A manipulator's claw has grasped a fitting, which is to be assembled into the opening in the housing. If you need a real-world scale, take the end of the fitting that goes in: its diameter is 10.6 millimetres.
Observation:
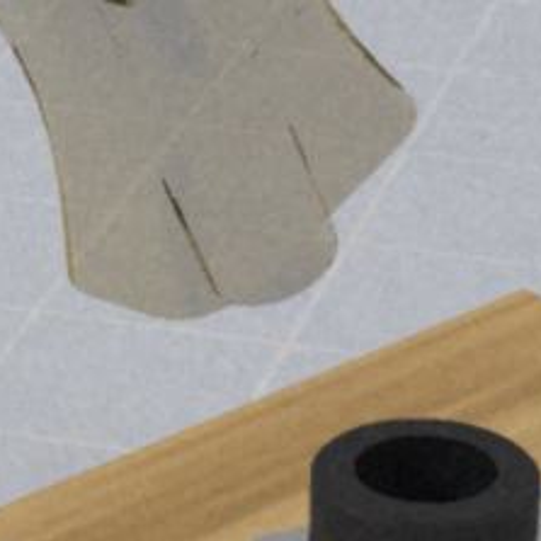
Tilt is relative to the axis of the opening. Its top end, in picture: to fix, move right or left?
right

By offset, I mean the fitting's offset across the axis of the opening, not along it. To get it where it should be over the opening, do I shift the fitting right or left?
right

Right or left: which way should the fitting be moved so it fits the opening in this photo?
right

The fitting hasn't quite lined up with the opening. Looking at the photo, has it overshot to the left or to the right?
It has overshot to the left.

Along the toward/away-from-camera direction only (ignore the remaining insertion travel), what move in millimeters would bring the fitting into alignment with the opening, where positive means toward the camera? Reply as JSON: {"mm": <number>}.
{"mm": 1.6}

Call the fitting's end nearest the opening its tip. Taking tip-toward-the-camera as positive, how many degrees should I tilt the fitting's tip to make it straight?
14 degrees

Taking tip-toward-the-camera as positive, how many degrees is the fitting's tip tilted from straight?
-14 degrees
